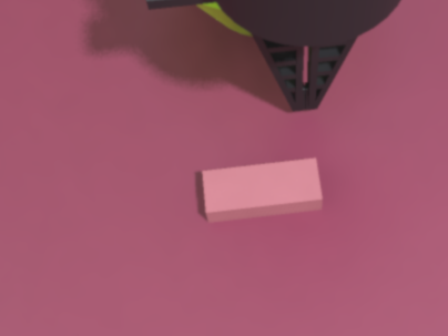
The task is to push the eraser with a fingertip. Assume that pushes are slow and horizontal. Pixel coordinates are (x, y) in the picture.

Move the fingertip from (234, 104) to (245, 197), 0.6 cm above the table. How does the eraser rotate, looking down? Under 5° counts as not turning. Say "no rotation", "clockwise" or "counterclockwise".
counterclockwise
